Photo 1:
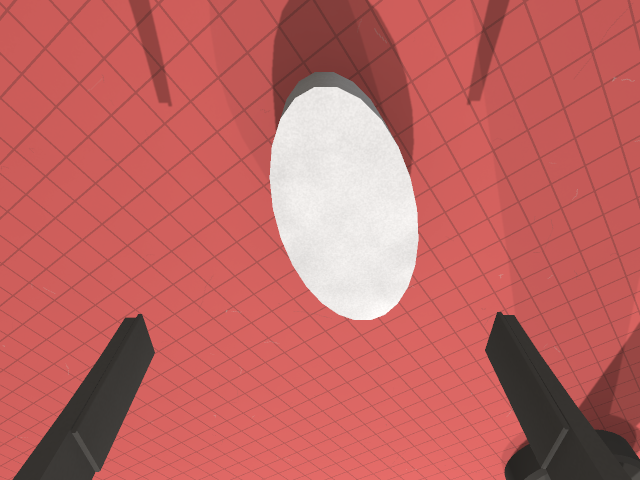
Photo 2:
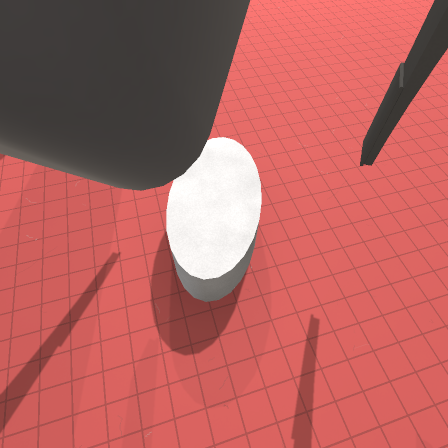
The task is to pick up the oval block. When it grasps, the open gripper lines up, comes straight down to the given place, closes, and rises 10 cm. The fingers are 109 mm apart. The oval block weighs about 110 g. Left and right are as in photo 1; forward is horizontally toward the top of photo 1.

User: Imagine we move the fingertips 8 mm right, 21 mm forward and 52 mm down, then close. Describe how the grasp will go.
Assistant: It's held firmly, and lifts cleanly.

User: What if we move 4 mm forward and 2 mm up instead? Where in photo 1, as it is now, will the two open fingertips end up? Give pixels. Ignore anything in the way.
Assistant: (143, 328) and (494, 326)

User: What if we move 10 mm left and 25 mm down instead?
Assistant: (147, 285) and (438, 283)

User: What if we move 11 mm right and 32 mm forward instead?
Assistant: (161, 250) and (556, 247)
